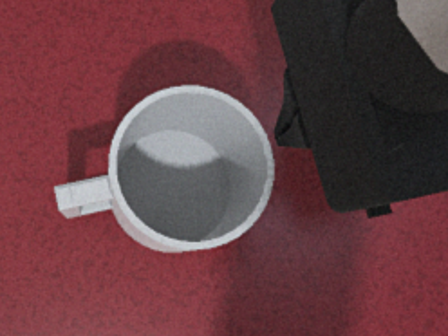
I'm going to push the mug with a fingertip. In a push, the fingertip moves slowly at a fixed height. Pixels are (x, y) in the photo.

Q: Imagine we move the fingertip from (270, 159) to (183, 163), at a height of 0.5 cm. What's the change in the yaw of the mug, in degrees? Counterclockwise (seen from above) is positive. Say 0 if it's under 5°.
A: 12
